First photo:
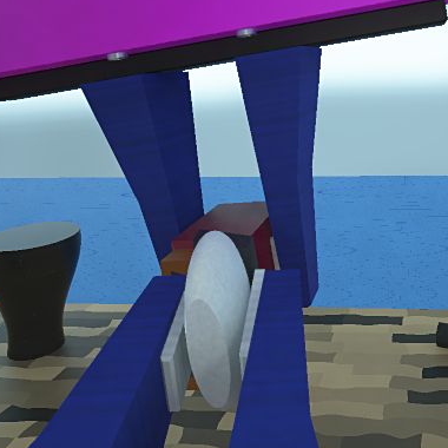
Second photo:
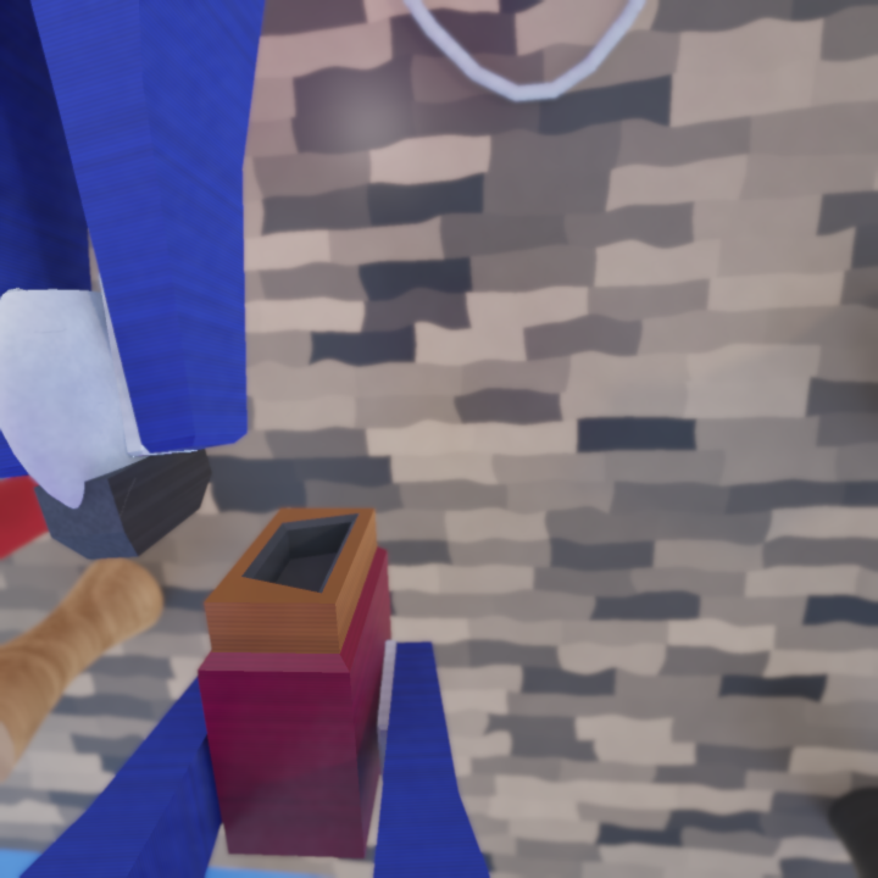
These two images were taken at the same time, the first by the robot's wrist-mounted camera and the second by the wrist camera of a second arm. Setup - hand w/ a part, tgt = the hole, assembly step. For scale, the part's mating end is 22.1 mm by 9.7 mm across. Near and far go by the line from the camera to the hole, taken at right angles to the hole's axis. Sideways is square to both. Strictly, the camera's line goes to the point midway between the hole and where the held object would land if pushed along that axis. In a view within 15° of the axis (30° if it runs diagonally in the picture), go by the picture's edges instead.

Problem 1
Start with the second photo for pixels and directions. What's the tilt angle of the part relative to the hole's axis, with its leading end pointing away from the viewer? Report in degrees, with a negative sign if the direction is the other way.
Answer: -8
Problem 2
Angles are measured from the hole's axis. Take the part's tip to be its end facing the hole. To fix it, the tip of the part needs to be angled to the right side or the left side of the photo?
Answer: It needs to be angled to the left side.
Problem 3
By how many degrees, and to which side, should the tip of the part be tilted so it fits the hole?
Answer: 7° to the left
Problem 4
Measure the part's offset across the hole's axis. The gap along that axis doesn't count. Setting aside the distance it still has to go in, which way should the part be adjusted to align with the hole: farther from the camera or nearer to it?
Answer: Farther
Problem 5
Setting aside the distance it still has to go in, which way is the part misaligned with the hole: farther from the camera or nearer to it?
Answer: Nearer
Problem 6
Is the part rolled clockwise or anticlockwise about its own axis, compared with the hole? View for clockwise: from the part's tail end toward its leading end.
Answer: Anticlockwise
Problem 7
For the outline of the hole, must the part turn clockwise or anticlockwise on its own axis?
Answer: Clockwise
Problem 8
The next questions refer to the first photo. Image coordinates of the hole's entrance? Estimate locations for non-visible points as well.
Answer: [202, 325]
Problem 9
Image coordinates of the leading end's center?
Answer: [238, 269]
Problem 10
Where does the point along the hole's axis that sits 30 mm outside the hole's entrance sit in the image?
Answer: [131, 415]
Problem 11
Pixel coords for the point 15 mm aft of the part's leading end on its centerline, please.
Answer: [224, 308]
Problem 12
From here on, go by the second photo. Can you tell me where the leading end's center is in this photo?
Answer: [144, 535]
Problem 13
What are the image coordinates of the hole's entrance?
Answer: [303, 547]
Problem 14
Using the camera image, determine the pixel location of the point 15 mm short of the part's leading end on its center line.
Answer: [106, 412]
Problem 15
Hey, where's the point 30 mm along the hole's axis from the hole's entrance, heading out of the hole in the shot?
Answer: [283, 345]
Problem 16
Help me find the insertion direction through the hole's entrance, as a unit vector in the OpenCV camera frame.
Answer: [0.02, 0.96, 0.28]
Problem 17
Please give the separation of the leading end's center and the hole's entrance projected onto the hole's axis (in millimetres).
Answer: 9.8
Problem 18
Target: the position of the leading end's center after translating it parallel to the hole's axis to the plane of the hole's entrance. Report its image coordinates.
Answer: [158, 607]
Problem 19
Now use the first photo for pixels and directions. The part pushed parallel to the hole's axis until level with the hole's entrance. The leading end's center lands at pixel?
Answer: [253, 251]
